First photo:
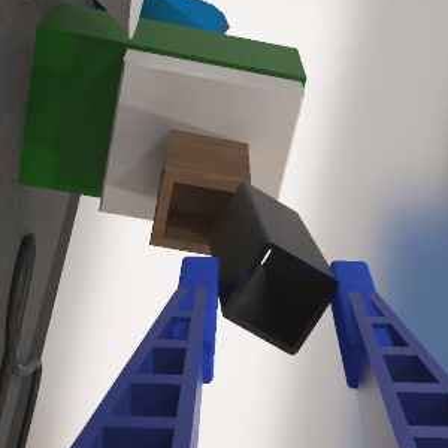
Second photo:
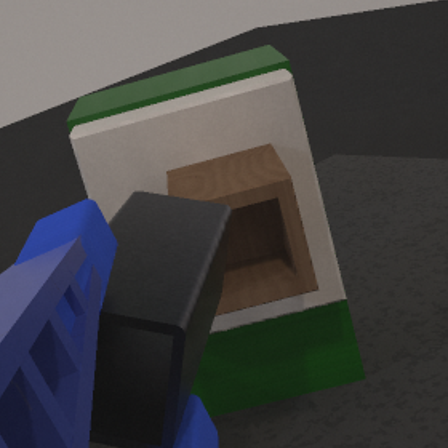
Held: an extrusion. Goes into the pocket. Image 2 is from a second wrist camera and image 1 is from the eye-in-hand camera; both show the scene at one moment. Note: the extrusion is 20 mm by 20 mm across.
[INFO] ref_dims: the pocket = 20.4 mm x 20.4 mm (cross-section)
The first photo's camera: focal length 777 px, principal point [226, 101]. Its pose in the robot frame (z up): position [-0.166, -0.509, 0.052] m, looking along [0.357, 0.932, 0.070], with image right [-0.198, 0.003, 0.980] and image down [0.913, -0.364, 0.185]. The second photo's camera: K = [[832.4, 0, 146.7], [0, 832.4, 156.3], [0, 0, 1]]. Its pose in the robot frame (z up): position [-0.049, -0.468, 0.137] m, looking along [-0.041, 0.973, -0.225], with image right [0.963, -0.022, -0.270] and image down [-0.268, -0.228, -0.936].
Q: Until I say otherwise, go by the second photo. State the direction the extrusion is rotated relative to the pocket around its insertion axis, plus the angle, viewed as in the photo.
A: clockwise, 21°

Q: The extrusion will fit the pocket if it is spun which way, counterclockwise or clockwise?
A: counterclockwise

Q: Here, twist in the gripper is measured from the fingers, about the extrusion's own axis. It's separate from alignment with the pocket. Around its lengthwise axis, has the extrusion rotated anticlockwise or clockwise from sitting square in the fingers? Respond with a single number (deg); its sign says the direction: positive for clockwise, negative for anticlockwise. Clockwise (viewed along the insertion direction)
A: 31

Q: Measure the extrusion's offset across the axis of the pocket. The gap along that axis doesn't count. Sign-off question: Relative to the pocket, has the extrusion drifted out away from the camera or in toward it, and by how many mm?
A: In toward the camera, 13.2 mm

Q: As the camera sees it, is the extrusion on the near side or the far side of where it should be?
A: the near side

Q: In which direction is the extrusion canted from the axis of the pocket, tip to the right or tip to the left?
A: Right

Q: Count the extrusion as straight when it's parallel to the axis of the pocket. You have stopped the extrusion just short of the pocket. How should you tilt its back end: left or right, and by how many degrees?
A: Right, 12°

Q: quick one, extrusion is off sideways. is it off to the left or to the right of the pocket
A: to the left

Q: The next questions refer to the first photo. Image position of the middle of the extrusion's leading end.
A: [253, 226]

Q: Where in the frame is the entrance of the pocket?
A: [199, 215]

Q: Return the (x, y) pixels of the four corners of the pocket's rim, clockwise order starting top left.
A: [173, 181], [236, 193], [224, 248], [162, 237]

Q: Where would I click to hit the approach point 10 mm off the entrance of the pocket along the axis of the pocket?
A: [198, 230]

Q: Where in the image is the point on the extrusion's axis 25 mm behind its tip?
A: [264, 256]

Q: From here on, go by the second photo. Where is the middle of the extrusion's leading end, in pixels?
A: [176, 245]

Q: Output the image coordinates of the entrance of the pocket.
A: [244, 250]

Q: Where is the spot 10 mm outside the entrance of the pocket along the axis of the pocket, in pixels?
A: [249, 266]

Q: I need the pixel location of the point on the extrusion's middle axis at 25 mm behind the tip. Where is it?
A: [149, 297]

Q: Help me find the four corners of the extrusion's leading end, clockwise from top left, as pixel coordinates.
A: [131, 189], [233, 205], [220, 301], [122, 283]

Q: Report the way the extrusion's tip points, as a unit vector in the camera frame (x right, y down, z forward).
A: [0.21, -0.24, 0.95]

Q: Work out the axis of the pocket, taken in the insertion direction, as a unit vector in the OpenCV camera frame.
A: [0.01, -0.24, 0.97]

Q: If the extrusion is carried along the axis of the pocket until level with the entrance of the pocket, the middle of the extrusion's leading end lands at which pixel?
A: [173, 207]

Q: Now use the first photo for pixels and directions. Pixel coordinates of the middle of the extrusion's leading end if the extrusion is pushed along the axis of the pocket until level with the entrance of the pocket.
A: [250, 187]
